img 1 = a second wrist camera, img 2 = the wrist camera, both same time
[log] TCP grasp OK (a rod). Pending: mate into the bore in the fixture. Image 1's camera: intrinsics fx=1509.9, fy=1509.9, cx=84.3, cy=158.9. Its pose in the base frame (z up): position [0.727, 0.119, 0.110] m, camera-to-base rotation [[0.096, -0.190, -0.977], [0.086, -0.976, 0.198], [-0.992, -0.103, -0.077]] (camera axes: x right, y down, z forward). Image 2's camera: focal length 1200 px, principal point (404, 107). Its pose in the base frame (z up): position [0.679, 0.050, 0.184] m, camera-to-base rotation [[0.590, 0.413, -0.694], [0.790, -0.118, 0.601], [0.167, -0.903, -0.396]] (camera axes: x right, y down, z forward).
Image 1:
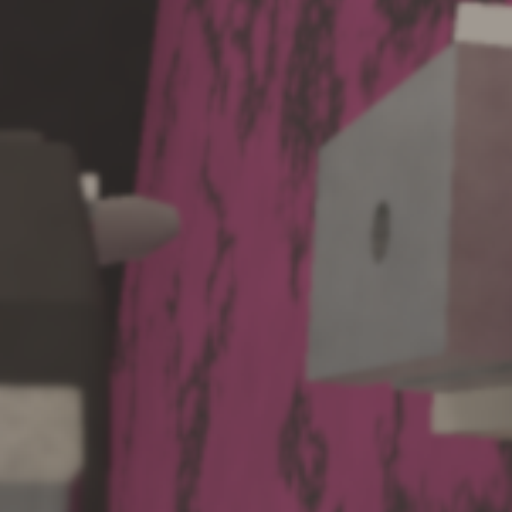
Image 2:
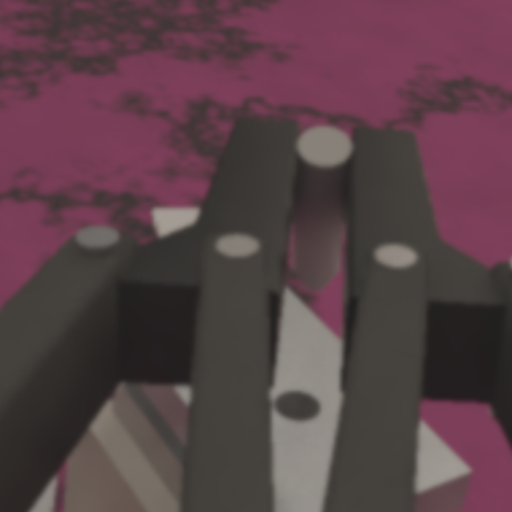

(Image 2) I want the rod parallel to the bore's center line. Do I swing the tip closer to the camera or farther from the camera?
Closer

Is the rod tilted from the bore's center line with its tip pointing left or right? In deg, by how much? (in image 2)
3° right
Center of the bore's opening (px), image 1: (380, 232)
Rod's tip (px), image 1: (172, 221)
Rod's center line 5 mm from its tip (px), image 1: (133, 227)
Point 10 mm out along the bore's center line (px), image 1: (298, 223)
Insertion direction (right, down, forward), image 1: [0.99, 0.10, 0.08]
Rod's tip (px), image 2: (314, 281)
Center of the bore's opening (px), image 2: (297, 405)
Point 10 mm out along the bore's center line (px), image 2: (305, 355)
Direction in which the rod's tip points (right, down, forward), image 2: [-0.10, 0.70, 0.70]
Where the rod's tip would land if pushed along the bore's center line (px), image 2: (293, 412)
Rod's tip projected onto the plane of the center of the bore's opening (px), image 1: (382, 243)

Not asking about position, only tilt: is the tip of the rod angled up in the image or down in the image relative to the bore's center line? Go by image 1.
Up

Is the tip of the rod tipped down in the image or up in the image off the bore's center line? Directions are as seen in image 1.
Up

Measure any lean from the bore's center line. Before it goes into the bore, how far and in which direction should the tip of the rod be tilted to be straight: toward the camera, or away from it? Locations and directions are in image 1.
18° toward the camera
